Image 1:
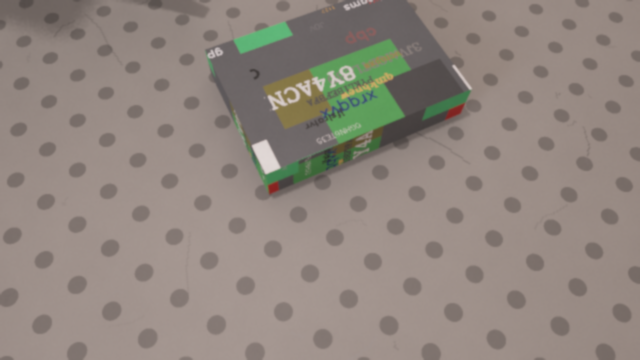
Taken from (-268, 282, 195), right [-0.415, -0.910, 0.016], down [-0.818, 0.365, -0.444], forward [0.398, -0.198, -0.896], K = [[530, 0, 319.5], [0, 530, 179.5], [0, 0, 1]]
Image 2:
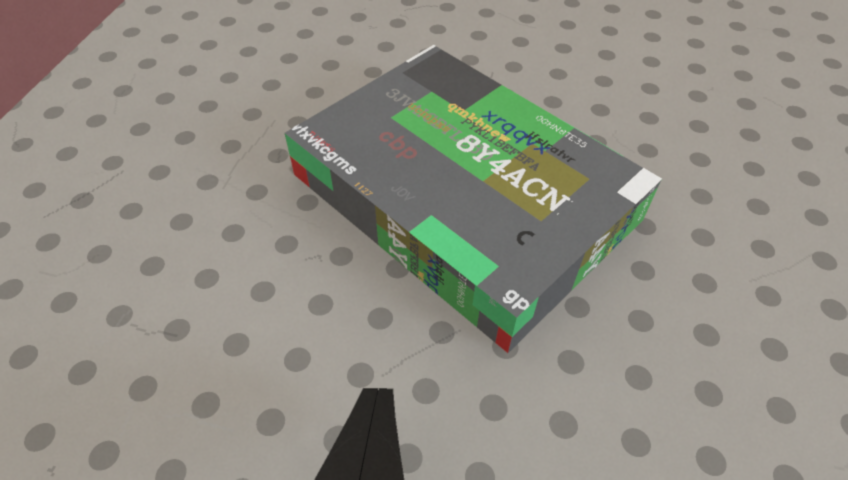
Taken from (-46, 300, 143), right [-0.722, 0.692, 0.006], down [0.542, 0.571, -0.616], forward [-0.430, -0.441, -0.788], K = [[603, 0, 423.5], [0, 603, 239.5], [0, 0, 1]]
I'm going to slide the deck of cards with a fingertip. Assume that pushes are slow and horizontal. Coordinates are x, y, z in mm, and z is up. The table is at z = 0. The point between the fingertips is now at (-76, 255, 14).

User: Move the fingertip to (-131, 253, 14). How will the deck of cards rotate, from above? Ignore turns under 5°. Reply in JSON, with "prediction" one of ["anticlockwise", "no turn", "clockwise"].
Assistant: {"prediction": "anticlockwise"}
